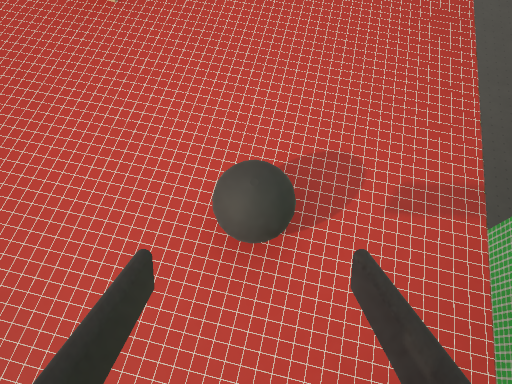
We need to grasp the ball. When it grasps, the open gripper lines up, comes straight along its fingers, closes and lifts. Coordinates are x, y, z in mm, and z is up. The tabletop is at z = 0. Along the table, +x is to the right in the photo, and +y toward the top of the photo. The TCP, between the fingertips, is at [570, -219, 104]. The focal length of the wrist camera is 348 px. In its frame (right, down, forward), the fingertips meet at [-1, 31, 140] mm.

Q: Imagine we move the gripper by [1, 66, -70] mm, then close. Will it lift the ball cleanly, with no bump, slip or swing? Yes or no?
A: Yes

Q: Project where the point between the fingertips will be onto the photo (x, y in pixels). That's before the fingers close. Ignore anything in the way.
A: [254, 196]

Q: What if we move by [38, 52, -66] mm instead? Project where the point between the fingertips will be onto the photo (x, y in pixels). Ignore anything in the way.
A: [312, 213]

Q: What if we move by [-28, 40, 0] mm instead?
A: [191, 182]

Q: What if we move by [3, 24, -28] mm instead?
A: [258, 236]

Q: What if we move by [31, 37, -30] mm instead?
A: [311, 213]

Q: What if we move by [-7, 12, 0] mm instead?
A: [236, 241]

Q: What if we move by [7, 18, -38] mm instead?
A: [267, 253]

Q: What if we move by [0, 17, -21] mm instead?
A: [252, 245]

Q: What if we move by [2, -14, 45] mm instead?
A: [260, 281]
